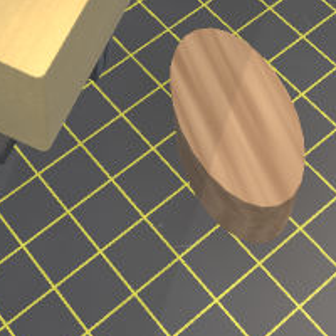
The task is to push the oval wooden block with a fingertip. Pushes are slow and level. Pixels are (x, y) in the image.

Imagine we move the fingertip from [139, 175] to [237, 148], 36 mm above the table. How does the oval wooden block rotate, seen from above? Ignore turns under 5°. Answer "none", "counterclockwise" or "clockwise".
counterclockwise
